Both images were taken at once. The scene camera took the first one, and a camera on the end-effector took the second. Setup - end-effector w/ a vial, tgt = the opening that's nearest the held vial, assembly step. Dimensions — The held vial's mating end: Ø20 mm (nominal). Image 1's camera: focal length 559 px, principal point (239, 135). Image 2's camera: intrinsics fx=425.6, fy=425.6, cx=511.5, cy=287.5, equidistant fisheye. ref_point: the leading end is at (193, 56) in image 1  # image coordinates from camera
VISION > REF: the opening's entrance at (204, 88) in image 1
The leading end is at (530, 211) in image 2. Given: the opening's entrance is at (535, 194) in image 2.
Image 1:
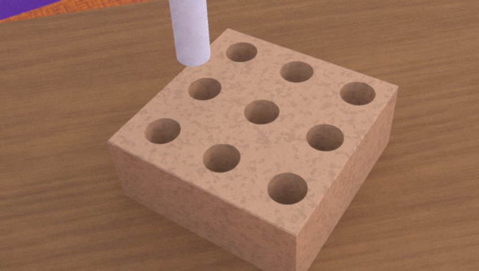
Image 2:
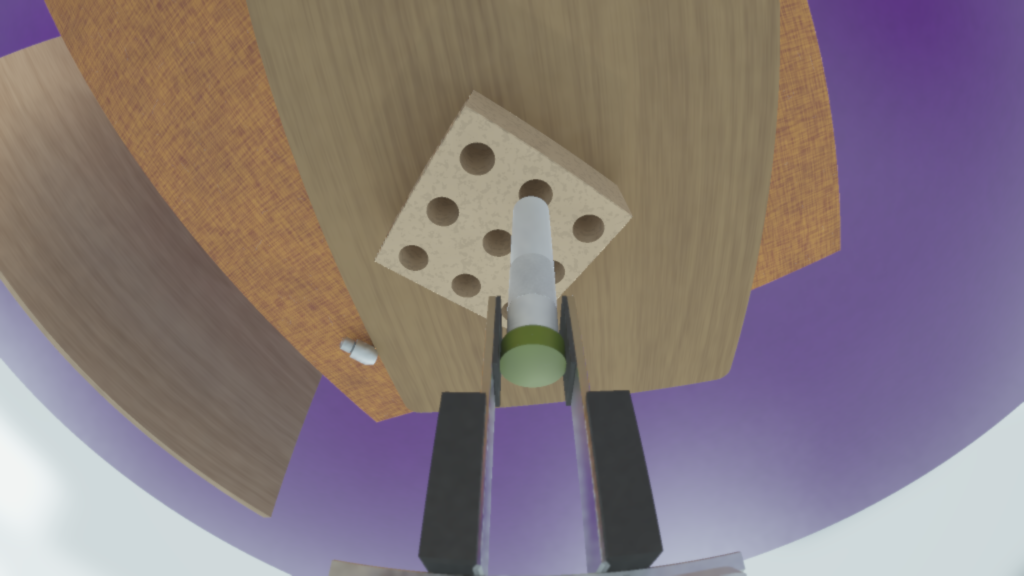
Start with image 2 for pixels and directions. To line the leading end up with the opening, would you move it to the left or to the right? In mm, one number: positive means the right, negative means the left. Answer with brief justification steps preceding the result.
Leading end at (530, 211), opening at (535, 194)
Gap along the axis ≈ 29.4 mm
Pushed straight in, it lands at (529, 190)
Its miss has a component of 5.8 px to the left
Scale that way ≈ 1.61 px/mm
Offset = 5.8 / 1.61 = 3.6 mm
Final answer: 3.6
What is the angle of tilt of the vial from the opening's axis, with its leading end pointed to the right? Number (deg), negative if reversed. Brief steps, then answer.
Leading end at (530, 211)
50 mm back along its center line: (531, 264)
If it were straight, that would be at (534, 260)
The difference has a component of 2.7 px to the left
At about 2.16 px/mm, that's 2.7 / 2.16 = 1.2 mm
Its rear end leans asin(1.2 / 50) = 1° that way, so its leading end points to the right
Final answer: 1
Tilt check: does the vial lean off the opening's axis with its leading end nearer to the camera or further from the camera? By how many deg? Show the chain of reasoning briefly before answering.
Leading end at (530, 211)
50 mm back along its center line: (531, 264)
If it were straight, that would be at (534, 260)
The difference has a component of 3.8 px further from the camera
At about 1.8 px/mm, that's 3.8 / 1.8 = 2.1 mm
Its rear end leans asin(2.1 / 50) = 2° that way, so its leading end points nearer to the camera
Final answer: nearer, 2°
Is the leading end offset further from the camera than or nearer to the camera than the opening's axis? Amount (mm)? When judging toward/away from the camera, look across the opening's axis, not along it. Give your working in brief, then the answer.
Image 2: leading end at (530, 211), opening at (535, 194)
Image 1: leading end at (193, 56), opening at (204, 88)
Let g be the gap along the axis, d the offset away from image 2's camera, and s the offset to the right in image 2
s ≈ -3.6 mm
In image 2 it looks 9.0 mm out along the axis: 0.42 g + 0.91 d + 0.01 s = 9.0
In image 1 it looks 19.9 mm out along the axis: 0.75 g - 0.03 d + 0.66 s = 19.9
Solving: g = 29.6 mm, d = -3.7 mm
Final answer: nearer, 3.7 mm
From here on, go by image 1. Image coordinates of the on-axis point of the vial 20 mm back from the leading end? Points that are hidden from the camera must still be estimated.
(190, 29)
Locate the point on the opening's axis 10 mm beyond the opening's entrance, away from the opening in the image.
(202, 76)
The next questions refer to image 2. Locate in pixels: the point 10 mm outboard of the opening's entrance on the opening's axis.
(536, 201)
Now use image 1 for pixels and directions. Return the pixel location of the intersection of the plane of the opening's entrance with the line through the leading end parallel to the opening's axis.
(199, 93)
